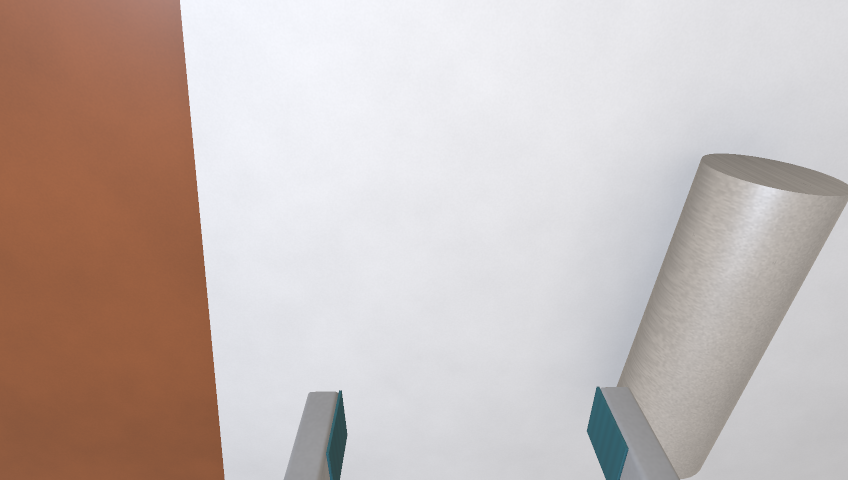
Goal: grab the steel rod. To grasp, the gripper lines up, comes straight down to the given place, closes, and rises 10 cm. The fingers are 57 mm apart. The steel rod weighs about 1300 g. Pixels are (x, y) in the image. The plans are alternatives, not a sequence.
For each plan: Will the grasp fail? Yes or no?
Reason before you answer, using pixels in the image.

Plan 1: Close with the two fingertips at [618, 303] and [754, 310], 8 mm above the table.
Way in: clear.
The fingers overlap it by 32 mm from their tips.
Width at the pads: 40 mm
Once gripped, the pads press on it head-on.
Weight: about 1300 g
Center of mass: [702, 326], 1 mm horizontally from the middle of where it's gripped
The pads can hold that.
Answer: No

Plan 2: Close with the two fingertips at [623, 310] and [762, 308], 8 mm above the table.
Way in: clear.
The fingers overlap it by 32 mm from their tips.
Width at the pads: 41 mm
Once gripped, the pads press on it about 5° from head-on.
Weight: about 1300 g
Center of mass: [702, 326], 1 mm horizontally from the middle of where it's gripped
The pads can hold that.
Answer: No
